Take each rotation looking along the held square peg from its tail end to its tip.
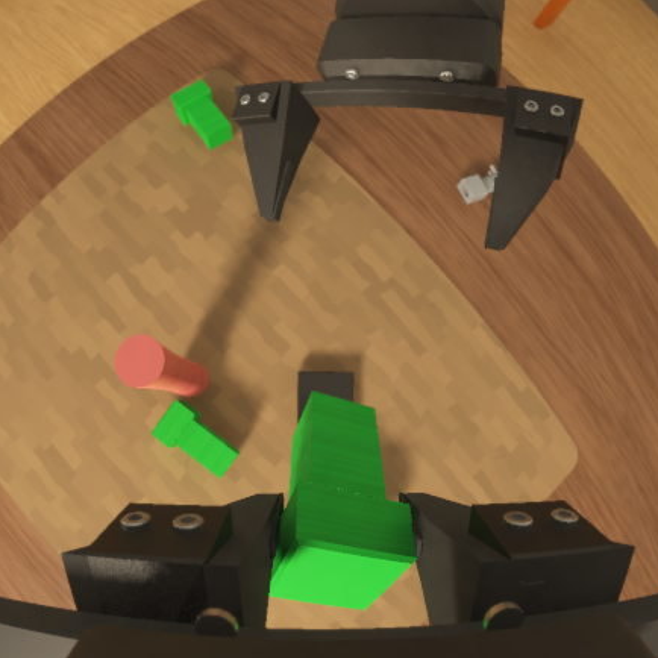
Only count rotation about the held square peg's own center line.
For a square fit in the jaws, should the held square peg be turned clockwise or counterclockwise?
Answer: Counterclockwise
